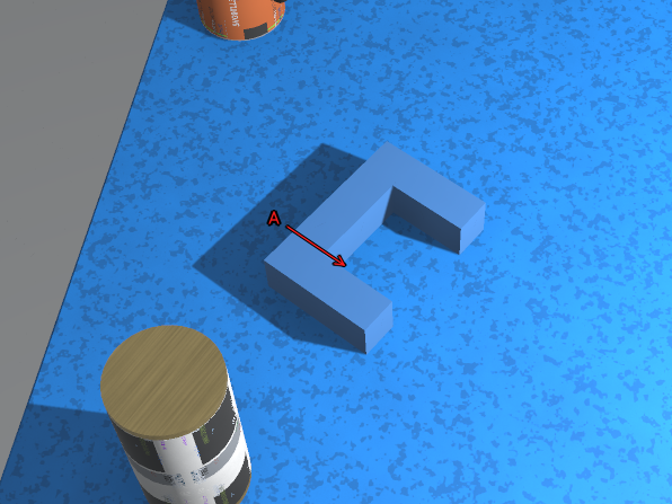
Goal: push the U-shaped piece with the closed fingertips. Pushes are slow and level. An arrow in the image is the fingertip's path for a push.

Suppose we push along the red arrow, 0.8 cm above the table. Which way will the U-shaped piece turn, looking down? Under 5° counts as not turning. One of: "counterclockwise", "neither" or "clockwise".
counterclockwise
